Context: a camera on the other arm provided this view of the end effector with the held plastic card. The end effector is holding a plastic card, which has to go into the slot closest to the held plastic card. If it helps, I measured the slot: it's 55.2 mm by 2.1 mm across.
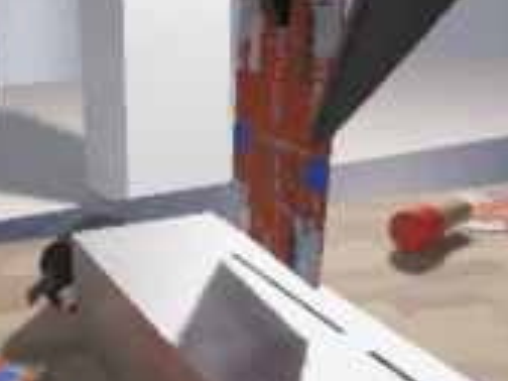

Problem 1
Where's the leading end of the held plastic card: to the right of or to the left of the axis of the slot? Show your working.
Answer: Leading end at x=268, y=253, slot at x=281, y=288
Gap along the axis ≈ 7.2 mm
Pushed straight in, it lands at x=267, y=278
Its miss has a component of 14.4 px to the left
Scale that way ≈ 3.78 px/mm
Offset = 14.4 / 3.78 = 3.8 mm
Final answer: Left
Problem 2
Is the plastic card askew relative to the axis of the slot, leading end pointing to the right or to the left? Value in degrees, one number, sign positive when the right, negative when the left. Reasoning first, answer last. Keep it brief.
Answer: Leading end at x=268, y=253
50 mm back along its center line: x=281, y=67
If it were straight, that would be at x=274, y=68
The difference has a component of 7.5 px to the right
At about 4.04 px/mm, that's 7.5 / 4.04 = 1.9 mm
Its upper end leans asin(1.9 / 50) = 2° that way, so its leading end points to the left
Final answer: -2
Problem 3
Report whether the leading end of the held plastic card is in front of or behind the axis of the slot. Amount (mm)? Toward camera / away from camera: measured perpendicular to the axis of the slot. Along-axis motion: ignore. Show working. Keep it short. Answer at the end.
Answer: Leading end at x=268, y=253, slot at x=281, y=288
Gap along the axis ≈ 7.2 mm
Pushed straight in, it lands at x=267, y=278
Its miss has a component of 10.0 px away from the viewer
Scale that way ≈ 1.49 px/mm
Offset = 10.0 / 1.49 = 6.7 mm
Final answer: 6.7 mm behind
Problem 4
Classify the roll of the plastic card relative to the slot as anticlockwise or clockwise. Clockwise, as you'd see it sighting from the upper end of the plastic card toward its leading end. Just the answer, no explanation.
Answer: Clockwise
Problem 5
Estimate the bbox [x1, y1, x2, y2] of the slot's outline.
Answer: [229, 253, 347, 333]
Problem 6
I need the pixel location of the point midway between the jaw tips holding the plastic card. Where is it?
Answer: x=289, y=25
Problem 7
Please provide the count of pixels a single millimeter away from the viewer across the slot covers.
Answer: 1.5
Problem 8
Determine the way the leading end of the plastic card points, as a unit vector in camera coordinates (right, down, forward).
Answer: [-0.01, 0.96, 0.29]
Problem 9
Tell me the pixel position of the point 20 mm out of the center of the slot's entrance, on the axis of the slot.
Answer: x=284, y=217
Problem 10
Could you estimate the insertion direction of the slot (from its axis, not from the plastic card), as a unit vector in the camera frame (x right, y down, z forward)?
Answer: [0.03, 0.95, 0.30]
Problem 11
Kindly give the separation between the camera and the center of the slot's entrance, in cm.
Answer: 21.0 cm
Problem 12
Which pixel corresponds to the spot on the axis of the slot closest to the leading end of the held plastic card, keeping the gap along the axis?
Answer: x=282, y=263
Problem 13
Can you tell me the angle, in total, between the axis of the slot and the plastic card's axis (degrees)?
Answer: 2
